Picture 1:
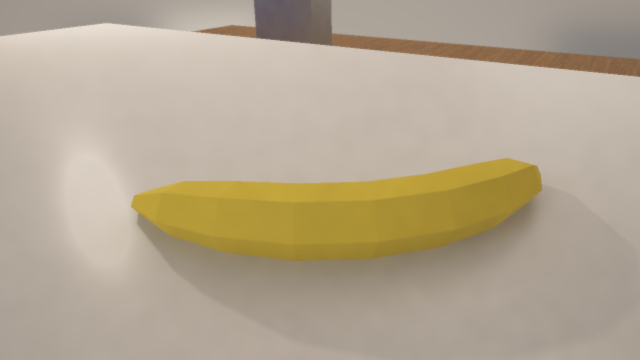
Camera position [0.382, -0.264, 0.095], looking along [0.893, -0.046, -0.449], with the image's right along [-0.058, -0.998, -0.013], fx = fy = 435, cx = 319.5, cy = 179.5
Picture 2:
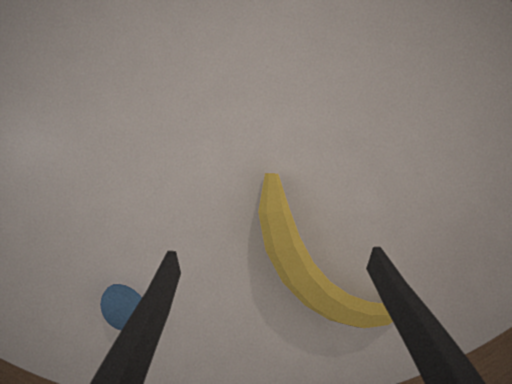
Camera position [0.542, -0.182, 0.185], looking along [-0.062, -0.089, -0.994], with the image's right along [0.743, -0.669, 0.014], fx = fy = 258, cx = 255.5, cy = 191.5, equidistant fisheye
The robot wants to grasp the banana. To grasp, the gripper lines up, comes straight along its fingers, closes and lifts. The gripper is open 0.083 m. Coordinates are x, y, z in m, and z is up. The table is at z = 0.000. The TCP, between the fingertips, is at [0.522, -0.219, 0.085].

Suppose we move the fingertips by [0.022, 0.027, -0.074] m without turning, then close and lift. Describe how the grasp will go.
It slips out as the fingers close.

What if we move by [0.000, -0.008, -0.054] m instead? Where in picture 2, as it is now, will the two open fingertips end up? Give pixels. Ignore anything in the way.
[211, 240] and [340, 237]

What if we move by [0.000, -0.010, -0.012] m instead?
[200, 269] and [369, 264]

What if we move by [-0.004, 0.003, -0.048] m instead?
[192, 233] and [328, 232]

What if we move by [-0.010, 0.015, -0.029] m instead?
[161, 234] and [316, 233]
